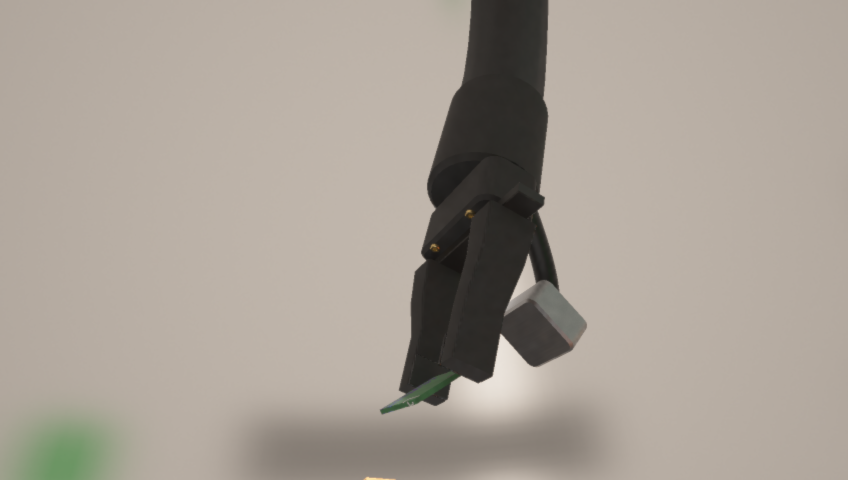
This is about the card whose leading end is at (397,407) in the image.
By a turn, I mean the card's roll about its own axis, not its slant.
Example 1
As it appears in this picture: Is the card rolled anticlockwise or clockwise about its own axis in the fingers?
Clockwise

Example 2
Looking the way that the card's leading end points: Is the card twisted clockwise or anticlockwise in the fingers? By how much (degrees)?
7° anticlockwise

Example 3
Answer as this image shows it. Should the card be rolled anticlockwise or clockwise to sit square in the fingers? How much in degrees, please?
7° anticlockwise

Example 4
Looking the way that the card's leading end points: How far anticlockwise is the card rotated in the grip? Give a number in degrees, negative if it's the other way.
+7
